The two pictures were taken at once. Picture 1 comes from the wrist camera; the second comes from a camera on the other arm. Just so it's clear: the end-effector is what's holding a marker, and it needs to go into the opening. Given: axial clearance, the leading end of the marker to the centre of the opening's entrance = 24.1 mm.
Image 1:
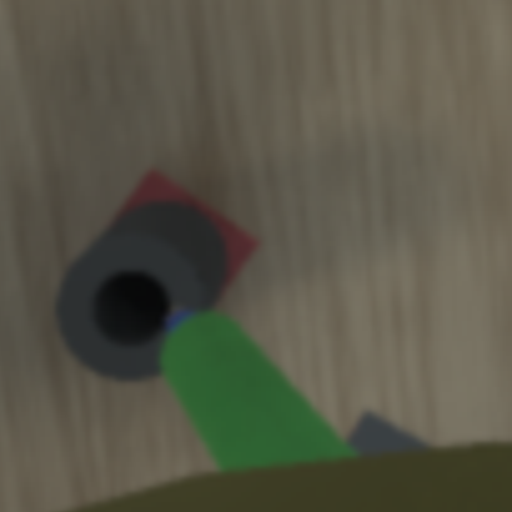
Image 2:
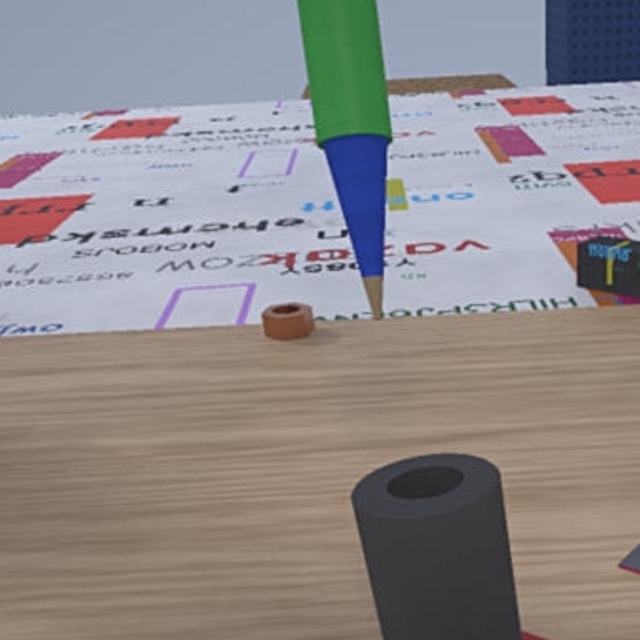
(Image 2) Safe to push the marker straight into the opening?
No. Swing the marker's tail end 3.4 degrees left and 16.9 degrees to the near side, pivoting on its leading end. Shift the marker 2.8 mm right and 11.2 mm to the near side. Then slide it straight in.

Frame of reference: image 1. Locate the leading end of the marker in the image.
(173, 312)

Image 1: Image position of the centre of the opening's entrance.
(131, 308)

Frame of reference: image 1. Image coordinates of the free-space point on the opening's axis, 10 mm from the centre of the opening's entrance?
(120, 323)

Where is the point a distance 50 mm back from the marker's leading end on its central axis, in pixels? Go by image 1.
(244, 407)

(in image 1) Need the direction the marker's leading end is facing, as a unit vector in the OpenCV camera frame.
[-0.39, -0.01, 0.92]

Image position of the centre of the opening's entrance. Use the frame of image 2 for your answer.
(425, 482)

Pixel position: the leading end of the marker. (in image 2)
(378, 320)

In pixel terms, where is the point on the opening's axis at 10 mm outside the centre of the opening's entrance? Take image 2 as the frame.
(415, 424)

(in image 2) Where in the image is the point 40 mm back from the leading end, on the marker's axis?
(342, 42)

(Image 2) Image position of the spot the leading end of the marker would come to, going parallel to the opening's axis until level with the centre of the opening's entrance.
(404, 460)

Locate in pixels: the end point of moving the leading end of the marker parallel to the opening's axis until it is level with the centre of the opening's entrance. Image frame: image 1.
(194, 276)
